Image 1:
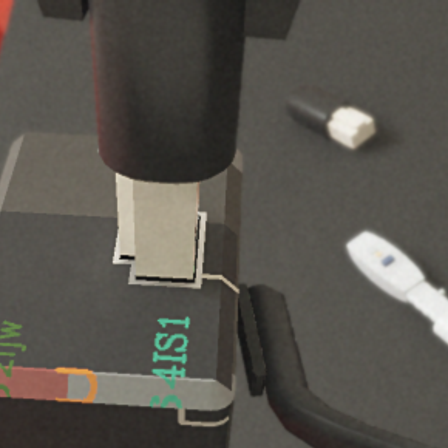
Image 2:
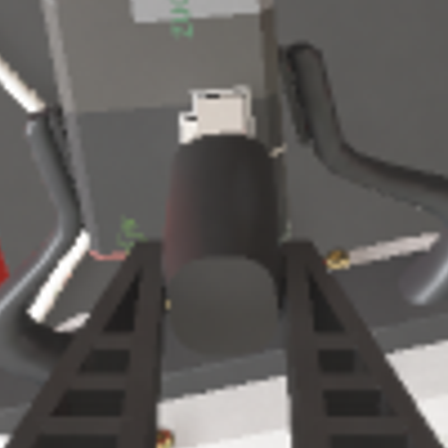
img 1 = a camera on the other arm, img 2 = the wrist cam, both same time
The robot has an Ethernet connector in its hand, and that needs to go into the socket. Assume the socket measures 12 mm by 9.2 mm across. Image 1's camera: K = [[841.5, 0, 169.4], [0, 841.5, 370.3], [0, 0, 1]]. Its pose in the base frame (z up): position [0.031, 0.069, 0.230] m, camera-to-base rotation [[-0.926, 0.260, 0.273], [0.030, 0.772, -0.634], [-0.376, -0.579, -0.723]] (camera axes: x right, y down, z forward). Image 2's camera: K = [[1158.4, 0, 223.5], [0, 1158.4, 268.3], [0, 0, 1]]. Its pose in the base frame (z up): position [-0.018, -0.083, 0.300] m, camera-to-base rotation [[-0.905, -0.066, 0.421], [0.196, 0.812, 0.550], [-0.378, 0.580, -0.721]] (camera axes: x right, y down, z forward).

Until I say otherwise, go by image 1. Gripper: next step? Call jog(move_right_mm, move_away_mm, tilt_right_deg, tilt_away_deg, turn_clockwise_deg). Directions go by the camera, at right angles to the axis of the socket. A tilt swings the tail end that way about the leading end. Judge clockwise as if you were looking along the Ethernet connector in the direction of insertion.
jog(0.1, 0.0, 0, 0, 0)
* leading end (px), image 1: (168,244)
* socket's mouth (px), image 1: (168,247)
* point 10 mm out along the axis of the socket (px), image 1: (169,179)
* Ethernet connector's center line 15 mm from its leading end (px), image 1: (168,138)
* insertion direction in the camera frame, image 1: [-0.01, 0.63, 0.77]
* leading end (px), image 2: (223,132)
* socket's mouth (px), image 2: (224,130)
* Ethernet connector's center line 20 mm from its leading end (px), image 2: (223,203)
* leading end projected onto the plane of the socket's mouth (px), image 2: (223,131)
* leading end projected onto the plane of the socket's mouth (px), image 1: (168,247)
